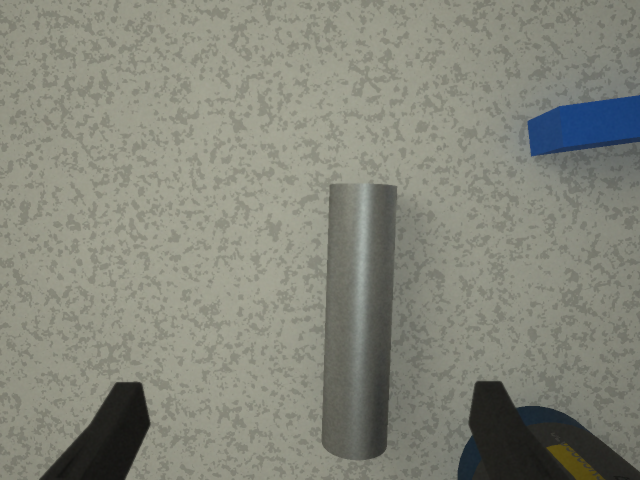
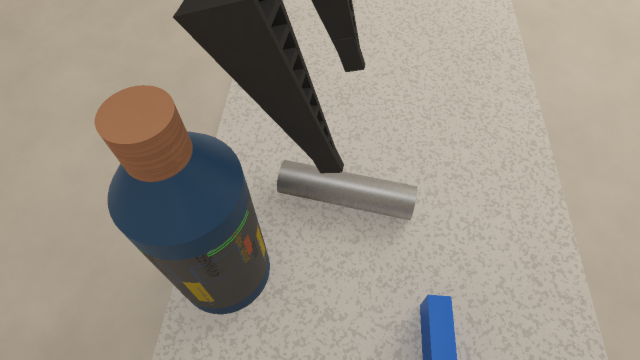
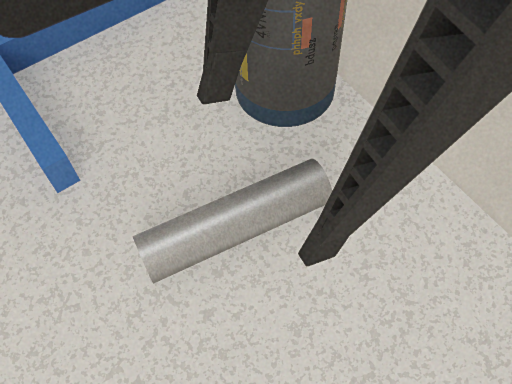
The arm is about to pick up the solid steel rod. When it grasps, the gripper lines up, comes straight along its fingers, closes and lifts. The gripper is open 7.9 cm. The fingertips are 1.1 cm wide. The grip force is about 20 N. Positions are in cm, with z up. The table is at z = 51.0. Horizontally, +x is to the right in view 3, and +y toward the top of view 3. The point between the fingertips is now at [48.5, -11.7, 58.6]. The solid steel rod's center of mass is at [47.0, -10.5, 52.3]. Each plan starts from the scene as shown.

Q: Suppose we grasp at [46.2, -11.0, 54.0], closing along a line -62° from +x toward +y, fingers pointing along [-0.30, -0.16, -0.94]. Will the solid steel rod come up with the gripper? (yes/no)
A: no

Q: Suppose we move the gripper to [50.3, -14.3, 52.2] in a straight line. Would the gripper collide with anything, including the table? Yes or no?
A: Yes

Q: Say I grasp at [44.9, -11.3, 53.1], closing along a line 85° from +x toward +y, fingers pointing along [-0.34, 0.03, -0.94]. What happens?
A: It slips out of the fingers as they lift.

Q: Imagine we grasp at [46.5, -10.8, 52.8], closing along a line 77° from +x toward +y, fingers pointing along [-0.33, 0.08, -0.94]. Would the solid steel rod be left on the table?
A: Yes

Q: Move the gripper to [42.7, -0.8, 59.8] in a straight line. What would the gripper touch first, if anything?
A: Nothing

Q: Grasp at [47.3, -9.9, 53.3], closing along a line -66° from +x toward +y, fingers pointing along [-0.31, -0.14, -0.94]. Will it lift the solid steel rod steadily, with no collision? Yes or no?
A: No
